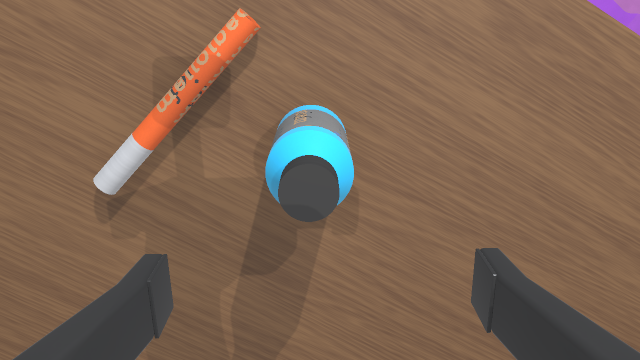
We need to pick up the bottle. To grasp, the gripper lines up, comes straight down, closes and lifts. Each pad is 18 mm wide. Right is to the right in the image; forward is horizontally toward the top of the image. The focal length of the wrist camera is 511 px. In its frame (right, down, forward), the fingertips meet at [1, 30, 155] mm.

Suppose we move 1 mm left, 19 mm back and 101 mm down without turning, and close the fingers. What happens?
It slips out of the fingers as they lift.
